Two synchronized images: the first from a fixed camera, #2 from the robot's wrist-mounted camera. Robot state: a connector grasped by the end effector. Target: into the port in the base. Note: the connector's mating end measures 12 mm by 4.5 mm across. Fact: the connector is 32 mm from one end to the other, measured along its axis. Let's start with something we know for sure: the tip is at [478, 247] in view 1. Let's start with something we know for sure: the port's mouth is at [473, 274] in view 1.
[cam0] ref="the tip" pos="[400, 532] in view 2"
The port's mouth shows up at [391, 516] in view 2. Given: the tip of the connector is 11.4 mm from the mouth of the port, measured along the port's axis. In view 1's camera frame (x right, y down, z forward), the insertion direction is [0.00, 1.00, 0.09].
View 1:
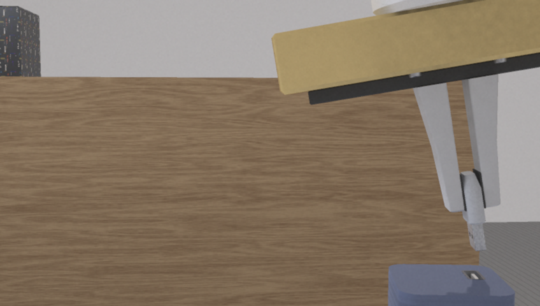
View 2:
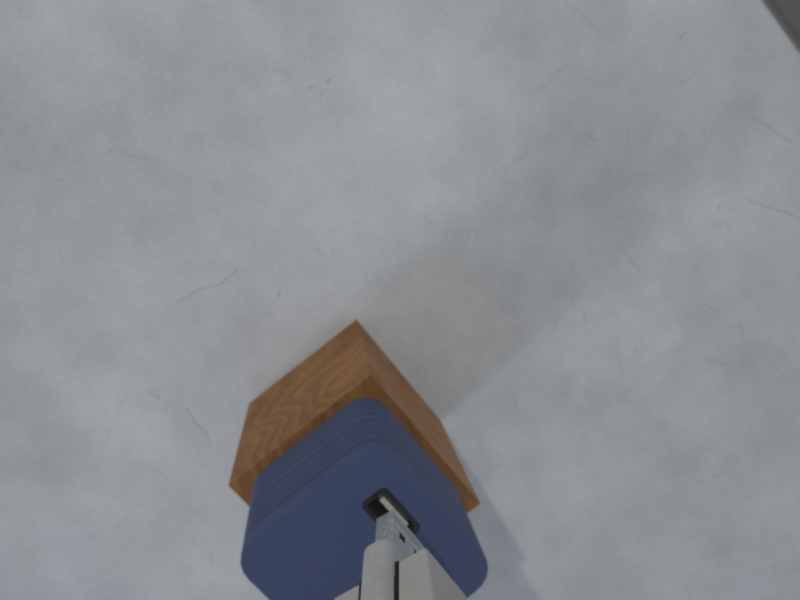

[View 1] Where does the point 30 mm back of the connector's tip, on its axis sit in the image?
[468, 178]
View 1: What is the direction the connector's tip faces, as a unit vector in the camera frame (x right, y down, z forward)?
[0.16, 0.98, 0.08]
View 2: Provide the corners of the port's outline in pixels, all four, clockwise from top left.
[365, 505], [383, 491], [416, 527], [399, 541]
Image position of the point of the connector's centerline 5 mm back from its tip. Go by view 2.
[400, 549]
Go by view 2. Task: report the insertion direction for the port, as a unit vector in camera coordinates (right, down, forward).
[-0.13, -0.22, 0.97]
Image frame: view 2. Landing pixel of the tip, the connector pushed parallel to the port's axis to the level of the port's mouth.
[393, 504]
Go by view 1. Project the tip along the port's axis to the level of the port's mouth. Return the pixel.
[477, 273]
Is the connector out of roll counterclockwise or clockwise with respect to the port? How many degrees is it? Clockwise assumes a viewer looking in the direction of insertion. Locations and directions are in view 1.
clockwise, 2 deg
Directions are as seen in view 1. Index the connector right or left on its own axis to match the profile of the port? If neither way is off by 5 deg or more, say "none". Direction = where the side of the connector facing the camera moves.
none
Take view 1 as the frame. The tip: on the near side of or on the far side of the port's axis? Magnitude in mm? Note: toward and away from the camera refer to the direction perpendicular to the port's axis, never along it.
far side, 3 mm
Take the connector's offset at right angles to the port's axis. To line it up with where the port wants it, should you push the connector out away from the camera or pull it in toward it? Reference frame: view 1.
Pull in
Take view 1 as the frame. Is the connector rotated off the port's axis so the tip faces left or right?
right
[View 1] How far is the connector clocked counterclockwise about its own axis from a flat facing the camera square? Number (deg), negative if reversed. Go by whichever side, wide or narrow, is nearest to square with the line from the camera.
10
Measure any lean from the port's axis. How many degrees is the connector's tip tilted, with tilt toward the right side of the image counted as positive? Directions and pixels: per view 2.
9°
